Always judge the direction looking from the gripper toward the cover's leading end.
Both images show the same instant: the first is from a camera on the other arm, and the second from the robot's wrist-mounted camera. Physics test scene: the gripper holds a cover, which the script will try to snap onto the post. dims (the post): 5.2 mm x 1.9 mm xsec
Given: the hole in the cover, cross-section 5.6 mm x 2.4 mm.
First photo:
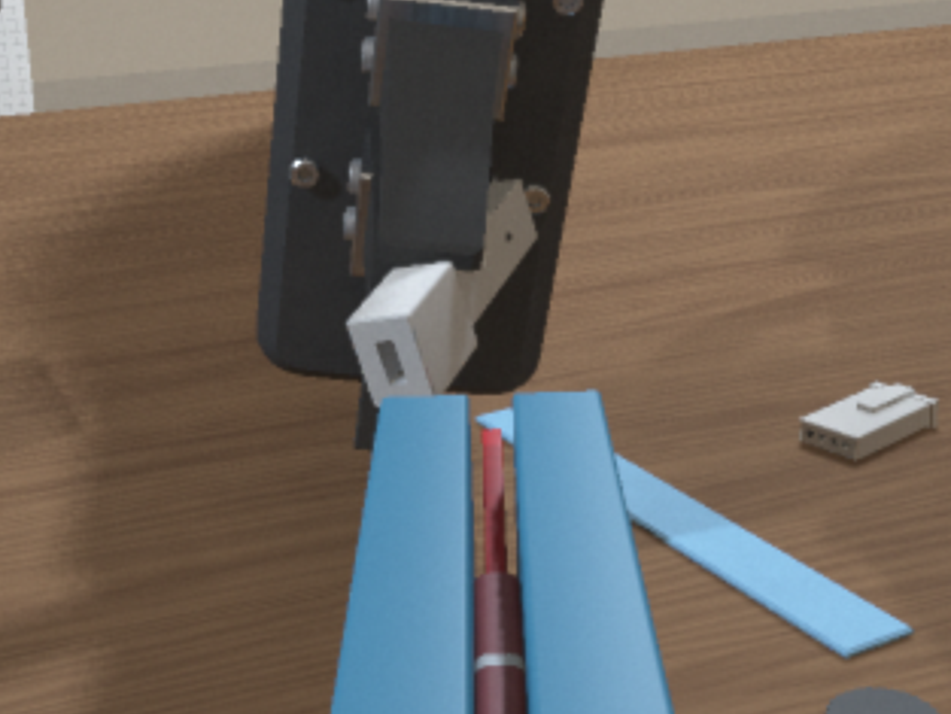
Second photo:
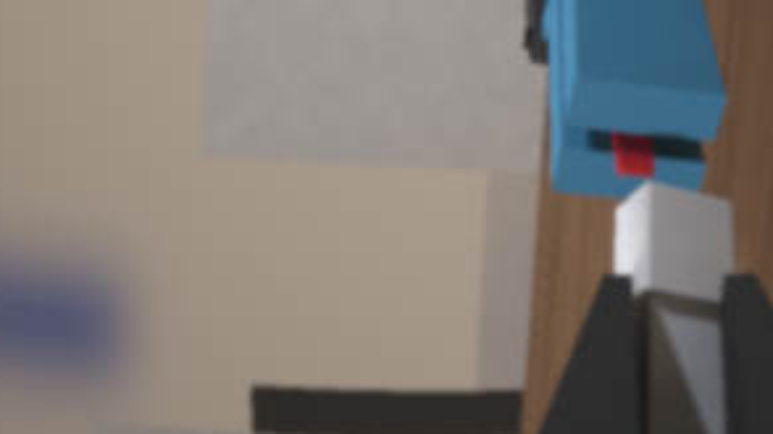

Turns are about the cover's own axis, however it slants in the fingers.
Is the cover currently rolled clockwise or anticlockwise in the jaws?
Clockwise
